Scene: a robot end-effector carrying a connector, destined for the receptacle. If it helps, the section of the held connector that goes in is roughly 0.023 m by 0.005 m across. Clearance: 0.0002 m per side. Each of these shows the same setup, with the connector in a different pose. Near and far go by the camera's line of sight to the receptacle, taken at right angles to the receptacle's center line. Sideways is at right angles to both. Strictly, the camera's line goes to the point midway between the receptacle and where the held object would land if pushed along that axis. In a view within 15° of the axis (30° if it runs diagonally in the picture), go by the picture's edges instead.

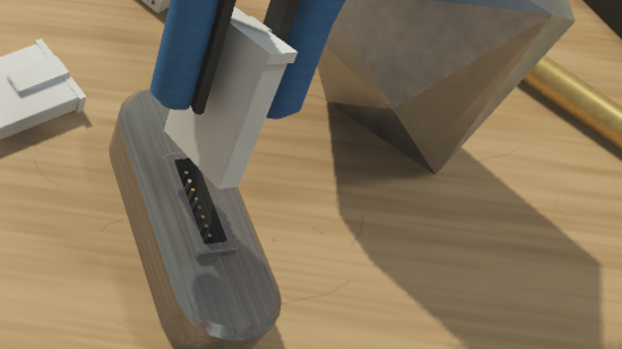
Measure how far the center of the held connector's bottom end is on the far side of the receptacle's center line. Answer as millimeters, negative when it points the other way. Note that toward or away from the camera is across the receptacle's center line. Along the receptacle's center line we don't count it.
0.0
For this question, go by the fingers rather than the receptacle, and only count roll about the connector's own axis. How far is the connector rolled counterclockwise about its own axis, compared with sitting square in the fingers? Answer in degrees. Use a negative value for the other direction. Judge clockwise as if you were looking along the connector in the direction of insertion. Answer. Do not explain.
+21.0
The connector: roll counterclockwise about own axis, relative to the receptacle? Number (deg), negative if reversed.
+7.1
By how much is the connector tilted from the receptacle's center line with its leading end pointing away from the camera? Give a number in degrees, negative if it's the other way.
-18.4
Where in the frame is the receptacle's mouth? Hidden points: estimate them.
[199, 199]

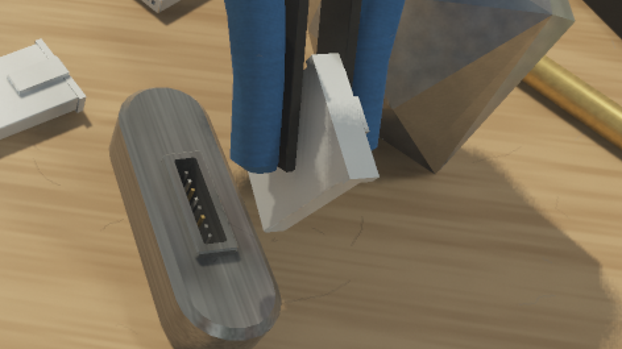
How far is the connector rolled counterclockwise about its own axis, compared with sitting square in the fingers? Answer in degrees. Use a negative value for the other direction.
-1.4
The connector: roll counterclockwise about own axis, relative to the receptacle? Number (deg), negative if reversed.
0.0
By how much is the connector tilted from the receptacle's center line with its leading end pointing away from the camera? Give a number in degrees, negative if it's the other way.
+7.0
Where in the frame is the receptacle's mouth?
[199, 199]

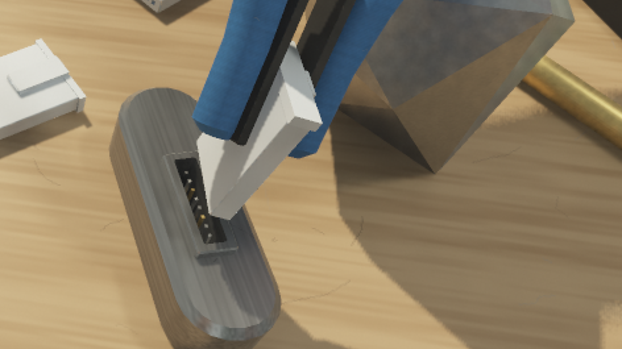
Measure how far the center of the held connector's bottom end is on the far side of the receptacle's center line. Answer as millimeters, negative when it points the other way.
+2.4
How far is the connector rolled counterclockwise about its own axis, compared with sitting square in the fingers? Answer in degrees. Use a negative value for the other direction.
-1.6
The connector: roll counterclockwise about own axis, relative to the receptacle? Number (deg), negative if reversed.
-13.8
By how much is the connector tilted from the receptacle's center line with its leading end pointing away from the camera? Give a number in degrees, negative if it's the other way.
-13.3
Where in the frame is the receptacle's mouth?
[199, 199]

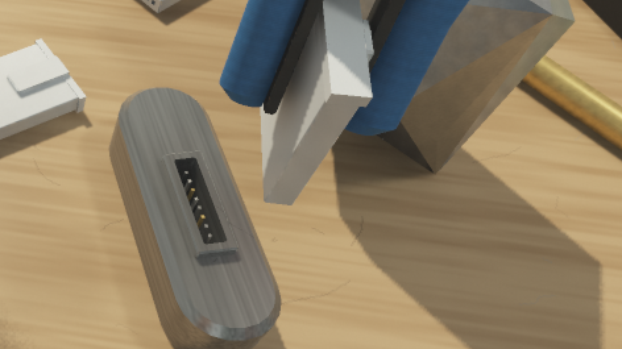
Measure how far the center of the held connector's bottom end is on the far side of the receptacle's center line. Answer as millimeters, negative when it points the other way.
-5.3
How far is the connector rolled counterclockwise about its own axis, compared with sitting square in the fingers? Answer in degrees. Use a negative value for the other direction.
+11.5
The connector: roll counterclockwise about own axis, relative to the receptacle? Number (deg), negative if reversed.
-17.6
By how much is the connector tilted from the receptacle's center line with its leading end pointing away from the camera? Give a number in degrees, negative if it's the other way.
+2.2
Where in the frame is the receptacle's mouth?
[199, 199]

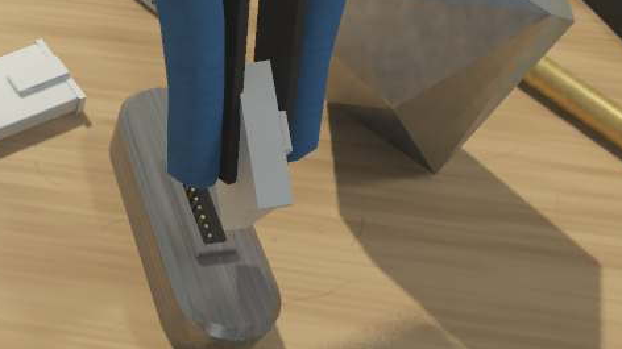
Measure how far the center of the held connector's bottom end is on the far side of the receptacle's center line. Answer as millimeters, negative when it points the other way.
-3.1
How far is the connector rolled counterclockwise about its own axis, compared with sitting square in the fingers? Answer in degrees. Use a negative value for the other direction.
-12.2
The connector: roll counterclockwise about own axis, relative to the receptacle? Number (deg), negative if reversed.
-3.6
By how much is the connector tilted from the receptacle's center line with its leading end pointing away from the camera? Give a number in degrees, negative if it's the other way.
+24.7
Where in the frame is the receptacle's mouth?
[199, 199]

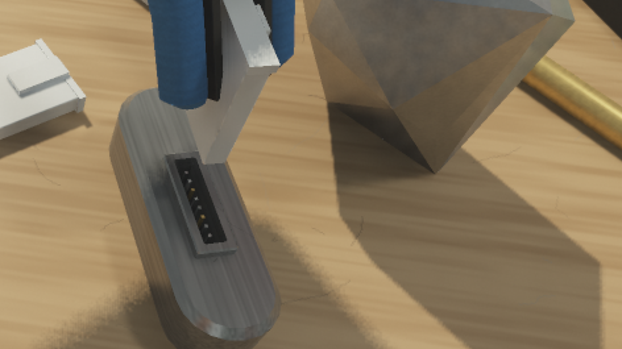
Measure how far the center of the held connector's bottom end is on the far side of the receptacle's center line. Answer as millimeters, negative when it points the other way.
+10.6
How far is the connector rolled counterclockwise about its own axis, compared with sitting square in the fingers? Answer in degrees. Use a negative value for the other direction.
-24.7
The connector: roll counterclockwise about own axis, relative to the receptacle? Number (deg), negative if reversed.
-2.8
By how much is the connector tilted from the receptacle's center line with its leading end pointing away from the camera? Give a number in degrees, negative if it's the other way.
+0.3
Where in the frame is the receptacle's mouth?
[199, 199]

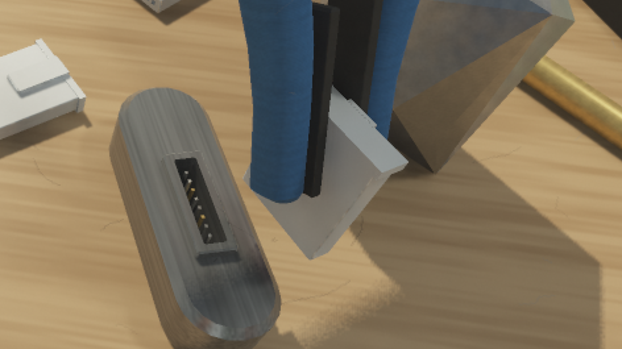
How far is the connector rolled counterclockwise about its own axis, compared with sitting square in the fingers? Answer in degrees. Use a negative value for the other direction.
0.0
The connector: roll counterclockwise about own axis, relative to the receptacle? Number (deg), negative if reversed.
+15.5
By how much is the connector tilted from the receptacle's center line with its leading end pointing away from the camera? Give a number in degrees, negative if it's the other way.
-1.0
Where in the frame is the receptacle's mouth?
[199, 199]

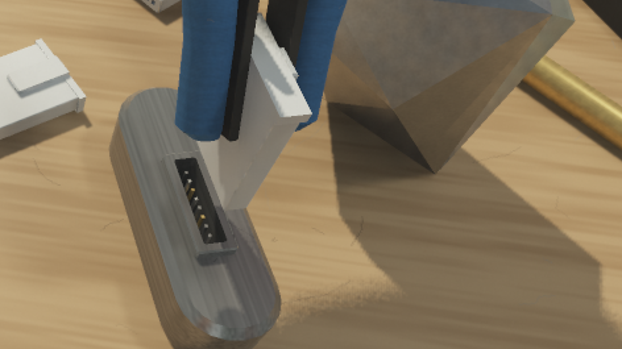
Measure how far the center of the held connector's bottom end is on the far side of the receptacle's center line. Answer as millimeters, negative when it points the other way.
0.0
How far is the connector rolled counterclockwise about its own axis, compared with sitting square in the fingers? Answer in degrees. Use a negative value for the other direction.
0.0
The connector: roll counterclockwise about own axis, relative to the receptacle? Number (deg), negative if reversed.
0.0
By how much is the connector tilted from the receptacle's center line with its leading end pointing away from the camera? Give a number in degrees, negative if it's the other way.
0.0
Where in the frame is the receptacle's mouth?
[199, 199]
